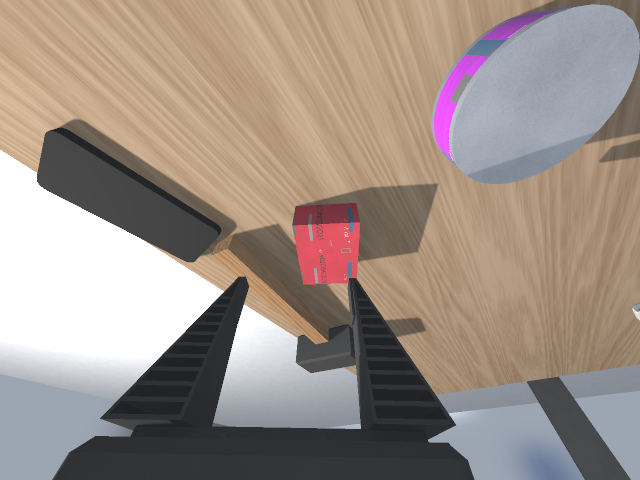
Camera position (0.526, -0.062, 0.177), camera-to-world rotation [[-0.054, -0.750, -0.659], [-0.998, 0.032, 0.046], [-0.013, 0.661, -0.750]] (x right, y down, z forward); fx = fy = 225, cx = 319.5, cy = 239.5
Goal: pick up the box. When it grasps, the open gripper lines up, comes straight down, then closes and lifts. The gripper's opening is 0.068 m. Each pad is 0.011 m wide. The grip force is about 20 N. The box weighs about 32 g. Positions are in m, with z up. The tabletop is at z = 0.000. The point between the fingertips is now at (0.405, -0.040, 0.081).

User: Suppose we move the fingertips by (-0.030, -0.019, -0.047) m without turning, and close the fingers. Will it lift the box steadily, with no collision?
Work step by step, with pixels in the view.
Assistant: Open fingertips: (289, 260) and (363, 261)
Their height above the table: 0.034 m
Way in: clear.
Between the pads: nothing. They close 0.005 m short of it.
Answer: No.

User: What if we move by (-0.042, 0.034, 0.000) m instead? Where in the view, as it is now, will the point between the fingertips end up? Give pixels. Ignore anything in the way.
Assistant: (262, 315)

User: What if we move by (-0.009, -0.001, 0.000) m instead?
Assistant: (300, 289)

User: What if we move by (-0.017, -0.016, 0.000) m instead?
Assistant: (322, 296)

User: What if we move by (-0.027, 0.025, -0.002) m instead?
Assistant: (270, 303)
